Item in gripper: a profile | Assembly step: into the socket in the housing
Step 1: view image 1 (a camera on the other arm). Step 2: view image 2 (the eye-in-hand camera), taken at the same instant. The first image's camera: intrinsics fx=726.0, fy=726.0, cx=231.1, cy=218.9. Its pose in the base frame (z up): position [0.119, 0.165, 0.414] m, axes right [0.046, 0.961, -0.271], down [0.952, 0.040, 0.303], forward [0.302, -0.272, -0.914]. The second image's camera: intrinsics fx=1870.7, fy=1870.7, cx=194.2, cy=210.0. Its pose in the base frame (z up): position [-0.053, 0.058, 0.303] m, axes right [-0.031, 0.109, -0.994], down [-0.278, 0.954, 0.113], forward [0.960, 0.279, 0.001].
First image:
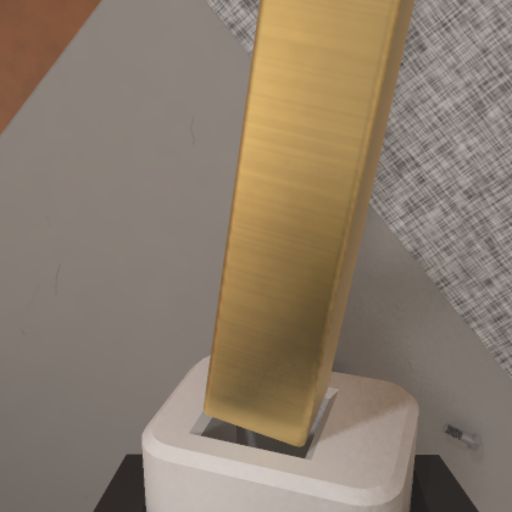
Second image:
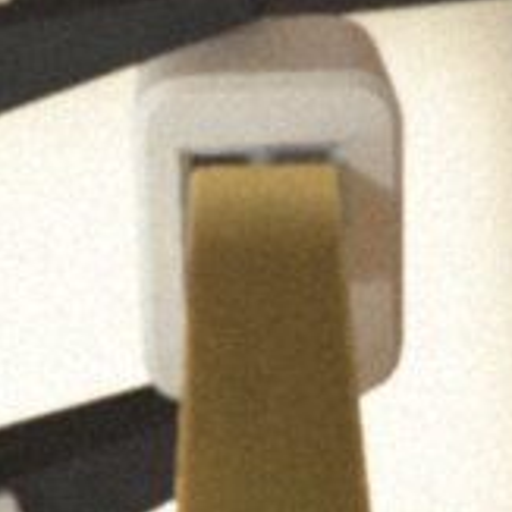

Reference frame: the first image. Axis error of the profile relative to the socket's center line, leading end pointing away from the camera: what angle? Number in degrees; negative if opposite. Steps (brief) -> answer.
If it were straight, the profile would be seen about 56° from end-on
It's seen about 52° from end-on
Its rear end leans 56 - 52 = 4° closer to the camera, so its leading end points farther from the camera
Final answer: +4

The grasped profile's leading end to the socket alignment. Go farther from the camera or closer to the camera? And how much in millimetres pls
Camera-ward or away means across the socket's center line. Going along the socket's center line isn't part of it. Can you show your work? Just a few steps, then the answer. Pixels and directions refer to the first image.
The first image: leading end at (267, 399), socket at (267, 410)
The second image: leading end at (264, 230), socket at (264, 224)
Let g be the gap along the axis, d the offset away from the first image's camera, and s the offset to the right in the first image
s ≈ 0.0 mm
In the first image it looks 2.1 mm out along the axis: 0.82 g + 0.57 d = 2.1
In the second image it looks 0.0 mm across the axis (right is positive): 0.98 d + 0.2 s = 0.0
Solving: g = 2.6 mm, d = 0.0 mm
Final answer: 0.0 mm

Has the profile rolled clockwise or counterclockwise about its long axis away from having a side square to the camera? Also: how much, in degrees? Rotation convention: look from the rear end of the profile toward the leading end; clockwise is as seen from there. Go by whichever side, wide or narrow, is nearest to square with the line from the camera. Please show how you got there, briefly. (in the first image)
Across its leading end, its midline runs from (219, 383) to (316, 415)
Square to the camera, that would run from (216, 388) to (318, 409)
So it's rolled about 11° clockwise
Final answer: 11° clockwise

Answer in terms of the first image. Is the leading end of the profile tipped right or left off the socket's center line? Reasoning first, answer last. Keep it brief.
Leading end at (267, 399)
50 mm back along its center line: (311, 158)
If it were straight, that would be at (268, 149)
The difference has a component of 42.2 px right
At about 5.95 px/mm, that's 42.2 / 5.95 = 7.1 mm
Its rear end leans asin(7.1 / 50) = 8° that way, so its leading end points left
Final answer: left

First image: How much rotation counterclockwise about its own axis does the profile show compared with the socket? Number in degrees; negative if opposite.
0

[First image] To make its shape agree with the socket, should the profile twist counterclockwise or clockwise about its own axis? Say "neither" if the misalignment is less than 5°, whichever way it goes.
neither

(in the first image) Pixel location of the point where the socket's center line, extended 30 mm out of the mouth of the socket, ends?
(268, 269)

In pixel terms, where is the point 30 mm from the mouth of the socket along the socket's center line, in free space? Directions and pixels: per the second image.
(274, 303)

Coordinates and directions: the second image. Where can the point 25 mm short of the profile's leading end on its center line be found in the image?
(267, 324)

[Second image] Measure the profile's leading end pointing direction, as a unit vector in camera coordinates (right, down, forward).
[0.02, -0.47, 0.88]

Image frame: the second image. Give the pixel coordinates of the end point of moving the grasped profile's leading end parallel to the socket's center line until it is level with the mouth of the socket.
(264, 224)

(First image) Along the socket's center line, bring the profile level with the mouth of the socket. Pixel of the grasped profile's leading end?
(267, 410)
